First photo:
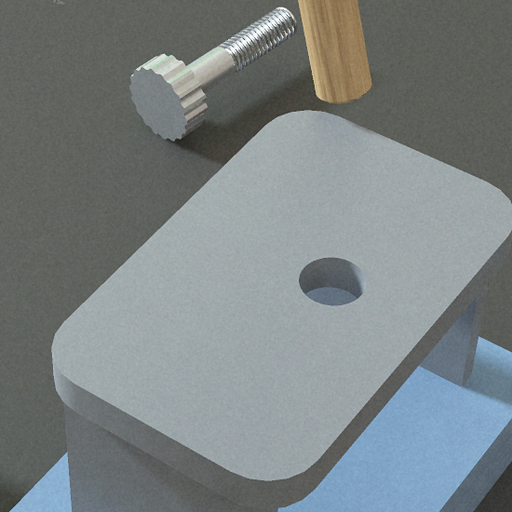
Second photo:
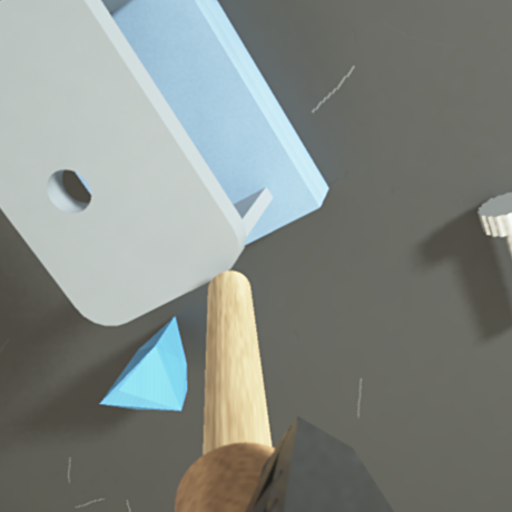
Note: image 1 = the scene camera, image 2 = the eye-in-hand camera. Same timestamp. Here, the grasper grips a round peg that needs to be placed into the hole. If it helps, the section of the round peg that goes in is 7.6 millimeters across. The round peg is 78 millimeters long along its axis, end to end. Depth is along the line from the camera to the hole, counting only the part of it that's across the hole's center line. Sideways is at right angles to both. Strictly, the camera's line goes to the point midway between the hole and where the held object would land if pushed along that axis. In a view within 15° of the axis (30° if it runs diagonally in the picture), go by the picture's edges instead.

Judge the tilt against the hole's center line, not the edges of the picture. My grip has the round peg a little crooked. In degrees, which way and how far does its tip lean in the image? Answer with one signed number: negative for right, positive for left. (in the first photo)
-14°
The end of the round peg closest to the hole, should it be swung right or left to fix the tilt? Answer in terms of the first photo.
It should be swung left.
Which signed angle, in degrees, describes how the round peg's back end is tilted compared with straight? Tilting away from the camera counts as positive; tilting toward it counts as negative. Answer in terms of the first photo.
+12°
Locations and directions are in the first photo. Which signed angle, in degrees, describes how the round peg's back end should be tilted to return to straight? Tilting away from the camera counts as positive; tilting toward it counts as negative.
-12°
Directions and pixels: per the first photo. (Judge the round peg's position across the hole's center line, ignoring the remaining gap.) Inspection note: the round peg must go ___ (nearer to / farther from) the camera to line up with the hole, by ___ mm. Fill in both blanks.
Nearer to, 33.9 mm
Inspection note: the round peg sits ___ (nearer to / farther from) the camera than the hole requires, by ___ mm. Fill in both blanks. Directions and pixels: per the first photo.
Farther from, 33.9 mm
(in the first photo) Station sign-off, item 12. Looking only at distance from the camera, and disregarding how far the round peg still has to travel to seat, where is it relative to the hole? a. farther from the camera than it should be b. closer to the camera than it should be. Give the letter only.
a
